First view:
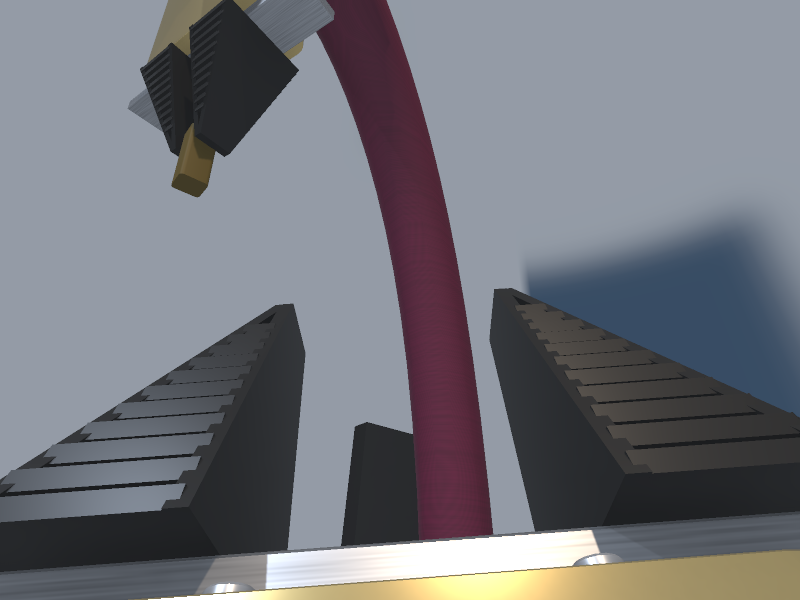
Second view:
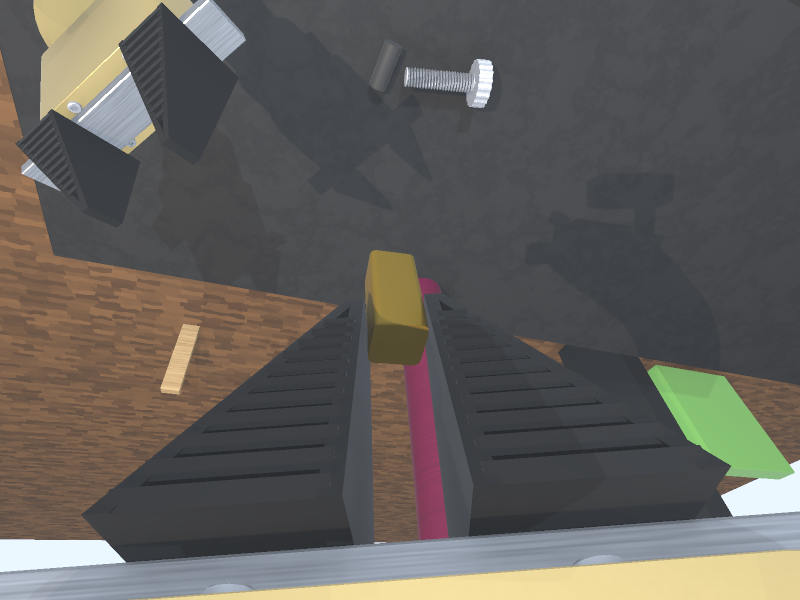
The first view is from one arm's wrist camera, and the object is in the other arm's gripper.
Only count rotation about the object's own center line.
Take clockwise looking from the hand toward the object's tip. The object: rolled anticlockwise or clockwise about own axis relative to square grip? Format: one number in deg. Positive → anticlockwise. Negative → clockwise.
-14.2

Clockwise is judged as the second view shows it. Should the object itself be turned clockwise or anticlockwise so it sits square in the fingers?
Anticlockwise

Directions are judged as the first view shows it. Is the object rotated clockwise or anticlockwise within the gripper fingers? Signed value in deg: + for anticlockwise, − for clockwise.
14.2

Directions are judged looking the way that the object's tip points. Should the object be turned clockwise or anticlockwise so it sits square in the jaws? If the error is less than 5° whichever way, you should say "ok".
Anticlockwise

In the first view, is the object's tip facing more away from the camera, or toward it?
Toward

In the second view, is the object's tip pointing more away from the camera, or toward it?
Away
